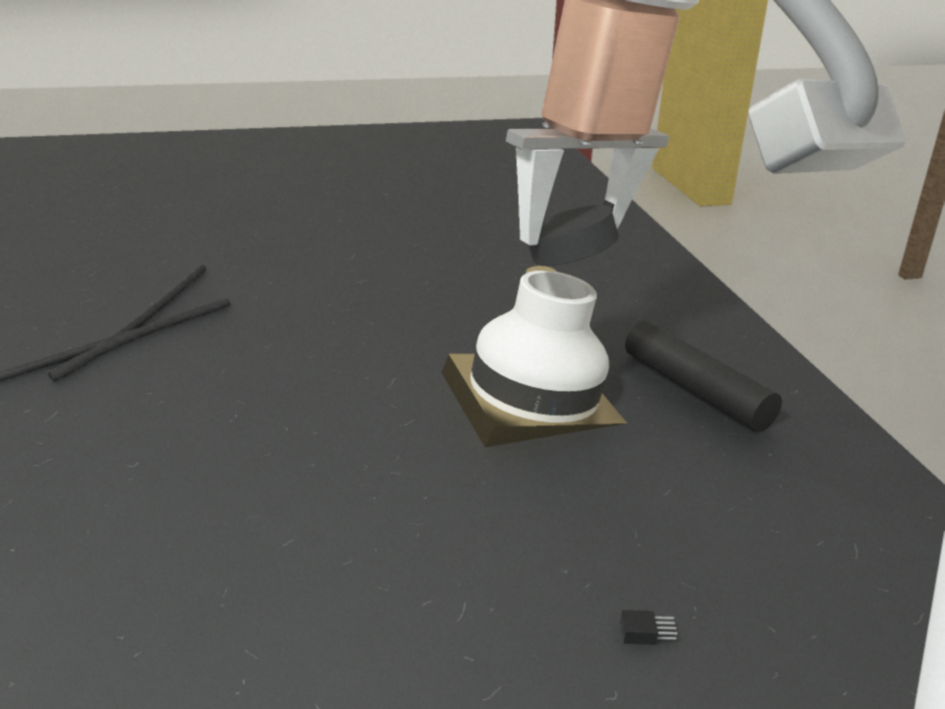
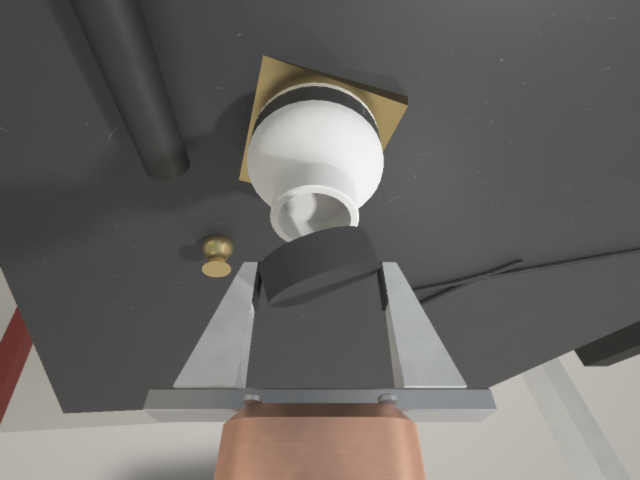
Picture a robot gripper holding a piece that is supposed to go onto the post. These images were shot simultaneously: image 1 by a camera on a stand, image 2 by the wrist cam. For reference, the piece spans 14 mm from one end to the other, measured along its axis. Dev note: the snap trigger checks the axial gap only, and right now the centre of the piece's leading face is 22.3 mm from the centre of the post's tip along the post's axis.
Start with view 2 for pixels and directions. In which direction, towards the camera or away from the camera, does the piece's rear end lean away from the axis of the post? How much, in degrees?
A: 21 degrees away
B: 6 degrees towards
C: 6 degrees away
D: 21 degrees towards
A
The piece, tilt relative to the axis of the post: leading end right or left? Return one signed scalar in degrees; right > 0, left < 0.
-19
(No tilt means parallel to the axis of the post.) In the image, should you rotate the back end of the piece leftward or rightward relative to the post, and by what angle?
Leftward, 19°
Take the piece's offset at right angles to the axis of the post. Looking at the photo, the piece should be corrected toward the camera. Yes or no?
No
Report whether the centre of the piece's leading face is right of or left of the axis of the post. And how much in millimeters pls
Right, 0.1 mm
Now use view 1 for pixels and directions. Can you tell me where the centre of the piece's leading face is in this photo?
(575,248)
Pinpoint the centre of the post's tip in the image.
(559,285)
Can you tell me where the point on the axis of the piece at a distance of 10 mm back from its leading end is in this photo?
(569,228)
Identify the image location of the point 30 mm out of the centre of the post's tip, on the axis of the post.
(572,229)
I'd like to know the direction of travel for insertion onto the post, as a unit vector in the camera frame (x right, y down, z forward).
[-0.18, 0.88, 0.44]
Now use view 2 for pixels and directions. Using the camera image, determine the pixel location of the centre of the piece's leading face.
(314,253)
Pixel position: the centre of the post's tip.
(314,221)
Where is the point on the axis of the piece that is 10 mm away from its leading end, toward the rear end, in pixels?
(322,277)
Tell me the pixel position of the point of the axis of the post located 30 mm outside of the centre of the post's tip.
(313,277)
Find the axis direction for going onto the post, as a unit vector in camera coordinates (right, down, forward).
[0.00, -0.74, 0.67]
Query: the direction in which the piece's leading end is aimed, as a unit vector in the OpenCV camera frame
[-0.32, -0.89, 0.33]
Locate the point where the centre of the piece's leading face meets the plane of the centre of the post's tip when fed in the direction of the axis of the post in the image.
(314,212)
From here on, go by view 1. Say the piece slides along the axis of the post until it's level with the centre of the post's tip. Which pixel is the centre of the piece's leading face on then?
(565,289)
